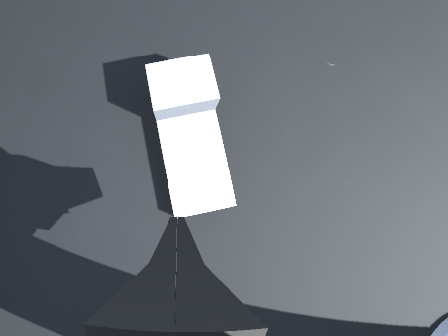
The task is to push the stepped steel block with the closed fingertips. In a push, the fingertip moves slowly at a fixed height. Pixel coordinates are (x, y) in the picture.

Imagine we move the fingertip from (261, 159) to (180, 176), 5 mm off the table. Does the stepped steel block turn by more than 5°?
Yes.
